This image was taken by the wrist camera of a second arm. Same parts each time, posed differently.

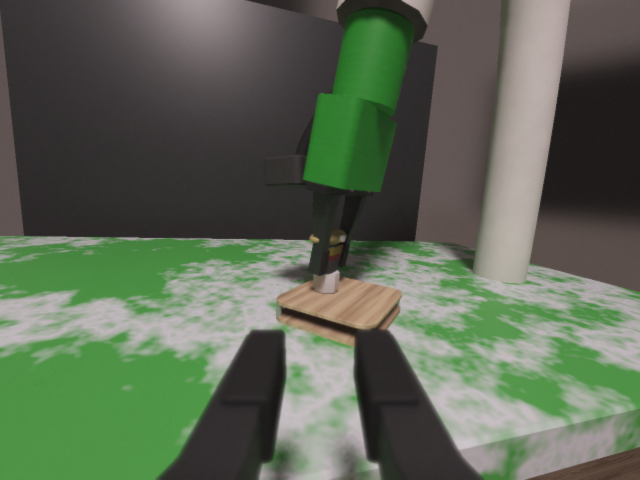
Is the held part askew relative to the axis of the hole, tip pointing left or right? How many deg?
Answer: 0 degrees
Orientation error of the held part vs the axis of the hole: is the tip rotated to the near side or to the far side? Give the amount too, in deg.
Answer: 0 degrees
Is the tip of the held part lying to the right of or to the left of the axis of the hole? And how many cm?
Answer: 0.00 cm
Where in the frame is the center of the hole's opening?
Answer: [325, 289]
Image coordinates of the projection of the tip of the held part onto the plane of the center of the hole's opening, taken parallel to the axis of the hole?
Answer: [325, 289]
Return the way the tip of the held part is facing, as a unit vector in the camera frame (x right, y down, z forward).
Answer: [-0.06, 0.98, 0.17]
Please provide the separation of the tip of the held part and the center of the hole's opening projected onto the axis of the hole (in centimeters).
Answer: 0.02 cm

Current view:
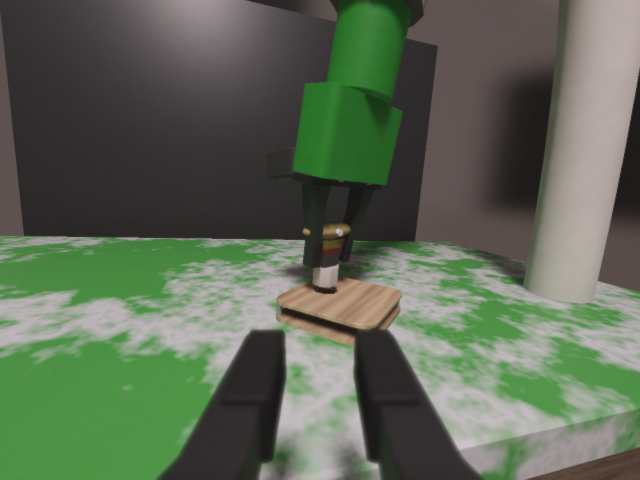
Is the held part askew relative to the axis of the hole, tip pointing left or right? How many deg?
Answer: 0 degrees
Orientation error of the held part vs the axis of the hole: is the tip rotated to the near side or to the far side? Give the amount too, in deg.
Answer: Far side, 2 degrees
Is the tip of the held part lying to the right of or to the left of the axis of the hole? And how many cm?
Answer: Left, 0.10 cm
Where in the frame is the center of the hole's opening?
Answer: [325, 289]
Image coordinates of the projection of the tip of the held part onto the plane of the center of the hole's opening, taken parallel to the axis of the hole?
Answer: [324, 290]
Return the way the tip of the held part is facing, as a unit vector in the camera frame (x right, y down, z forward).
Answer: [-0.07, 0.98, 0.21]
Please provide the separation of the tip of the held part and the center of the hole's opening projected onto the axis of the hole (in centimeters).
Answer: 0.64 cm

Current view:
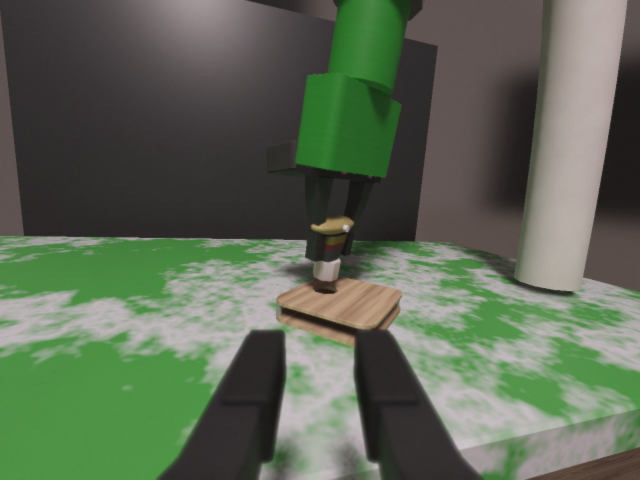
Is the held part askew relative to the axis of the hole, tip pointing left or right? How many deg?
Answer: Left, 5 degrees
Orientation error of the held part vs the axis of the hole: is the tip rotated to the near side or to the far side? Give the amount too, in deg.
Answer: Far side, 8 degrees
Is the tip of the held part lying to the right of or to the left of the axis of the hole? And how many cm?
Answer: Left, 0.13 cm
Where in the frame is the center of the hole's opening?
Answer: [325, 289]
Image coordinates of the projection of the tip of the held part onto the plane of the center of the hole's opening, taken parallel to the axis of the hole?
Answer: [324, 289]
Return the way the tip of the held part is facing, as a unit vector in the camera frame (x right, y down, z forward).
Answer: [-0.15, 0.94, 0.30]
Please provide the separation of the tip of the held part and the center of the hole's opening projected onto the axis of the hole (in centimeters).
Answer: 1.23 cm

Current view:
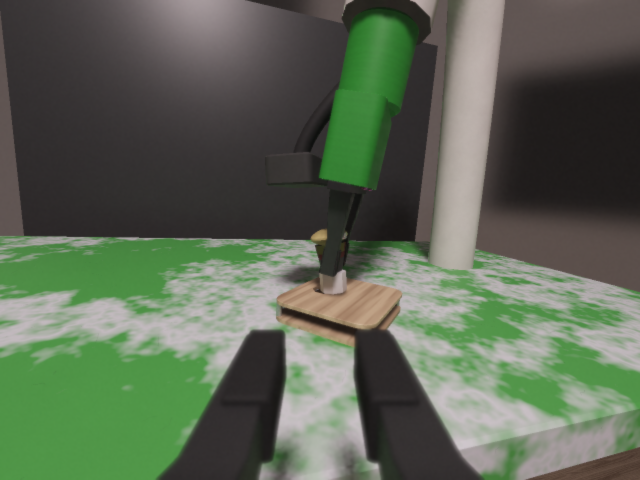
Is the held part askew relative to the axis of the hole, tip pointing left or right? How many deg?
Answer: Right, 8 degrees
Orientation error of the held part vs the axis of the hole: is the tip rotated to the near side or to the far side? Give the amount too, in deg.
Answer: Near side, 4 degrees
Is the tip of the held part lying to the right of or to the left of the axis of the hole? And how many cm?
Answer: Right, 0.74 cm
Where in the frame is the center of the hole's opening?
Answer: [325, 289]
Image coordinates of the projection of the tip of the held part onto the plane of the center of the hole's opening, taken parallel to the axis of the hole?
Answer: [333, 292]
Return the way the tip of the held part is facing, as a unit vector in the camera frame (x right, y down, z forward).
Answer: [0.07, 0.99, 0.09]
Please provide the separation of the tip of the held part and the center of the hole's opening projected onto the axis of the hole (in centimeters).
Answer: 0.17 cm

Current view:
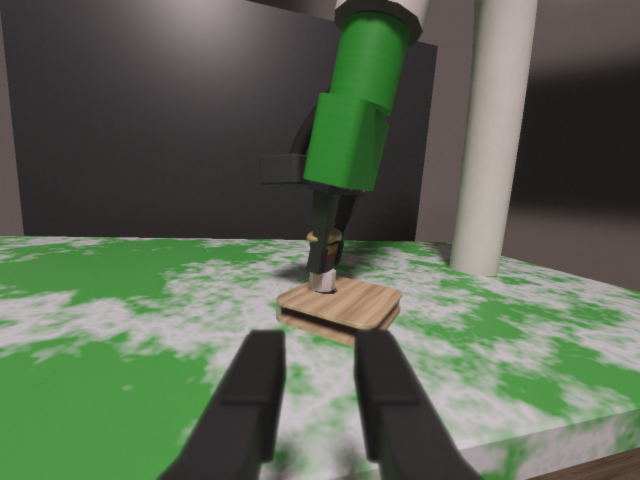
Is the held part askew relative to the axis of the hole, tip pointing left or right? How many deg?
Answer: 0 degrees
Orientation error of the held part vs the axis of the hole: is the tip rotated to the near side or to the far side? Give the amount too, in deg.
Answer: 0 degrees
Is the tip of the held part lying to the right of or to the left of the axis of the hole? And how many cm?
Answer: Left, 0.33 cm
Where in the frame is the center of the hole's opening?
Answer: [325, 289]
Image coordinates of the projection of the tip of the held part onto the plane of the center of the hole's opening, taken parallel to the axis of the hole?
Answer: [321, 288]
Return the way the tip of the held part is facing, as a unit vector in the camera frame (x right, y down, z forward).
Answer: [-0.06, 0.98, 0.17]
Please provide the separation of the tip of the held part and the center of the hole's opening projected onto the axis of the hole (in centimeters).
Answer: 0.07 cm

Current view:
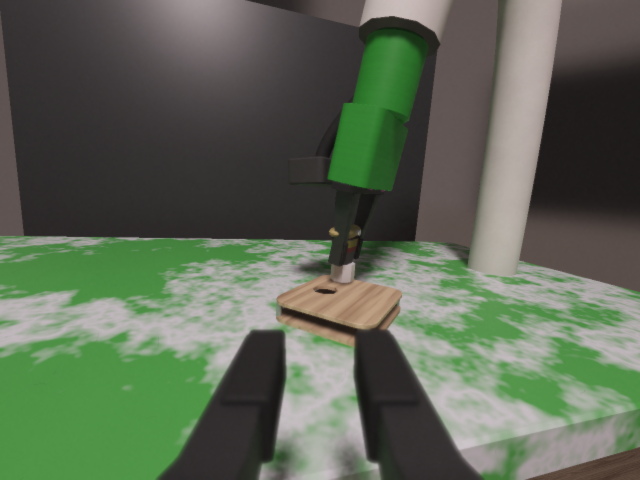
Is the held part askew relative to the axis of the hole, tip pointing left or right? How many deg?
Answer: 0 degrees
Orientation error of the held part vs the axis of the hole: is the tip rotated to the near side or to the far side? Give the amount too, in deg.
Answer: 0 degrees
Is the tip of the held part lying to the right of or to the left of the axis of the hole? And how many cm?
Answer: Right, 1.47 cm
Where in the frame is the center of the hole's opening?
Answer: [325, 289]
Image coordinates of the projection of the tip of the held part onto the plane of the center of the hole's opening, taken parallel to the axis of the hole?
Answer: [341, 282]
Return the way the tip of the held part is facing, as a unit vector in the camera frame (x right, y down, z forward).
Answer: [-0.06, 0.98, 0.16]
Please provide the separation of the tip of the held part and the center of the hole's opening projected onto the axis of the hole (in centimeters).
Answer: 0.25 cm

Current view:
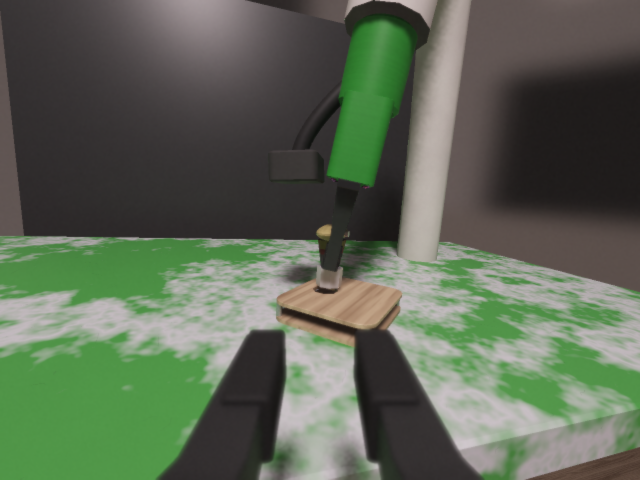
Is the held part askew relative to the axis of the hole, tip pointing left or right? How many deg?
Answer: Left, 1 degree
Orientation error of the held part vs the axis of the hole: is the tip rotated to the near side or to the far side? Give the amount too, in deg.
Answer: Near side, 2 degrees
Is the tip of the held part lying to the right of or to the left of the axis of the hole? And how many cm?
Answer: Right, 0.24 cm
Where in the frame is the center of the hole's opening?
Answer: [325, 289]
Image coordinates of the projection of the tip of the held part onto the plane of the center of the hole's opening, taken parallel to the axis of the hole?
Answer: [328, 289]
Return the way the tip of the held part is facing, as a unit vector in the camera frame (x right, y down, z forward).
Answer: [-0.08, 0.99, 0.13]
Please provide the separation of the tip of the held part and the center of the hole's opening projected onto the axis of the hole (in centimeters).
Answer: 0.37 cm

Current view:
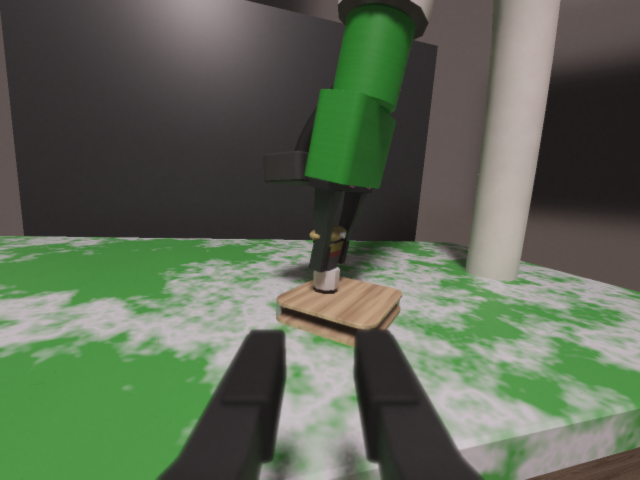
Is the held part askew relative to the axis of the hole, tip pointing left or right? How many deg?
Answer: 0 degrees
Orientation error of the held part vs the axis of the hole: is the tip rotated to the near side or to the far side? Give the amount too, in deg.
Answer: 0 degrees
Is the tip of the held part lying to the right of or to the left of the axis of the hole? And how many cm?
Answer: 0.00 cm
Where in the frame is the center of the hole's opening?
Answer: [325, 289]
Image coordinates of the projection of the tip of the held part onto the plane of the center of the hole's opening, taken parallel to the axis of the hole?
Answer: [325, 289]
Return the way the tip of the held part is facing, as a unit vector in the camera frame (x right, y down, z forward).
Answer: [-0.06, 0.98, 0.16]
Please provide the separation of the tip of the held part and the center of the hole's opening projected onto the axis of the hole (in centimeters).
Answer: 0.31 cm
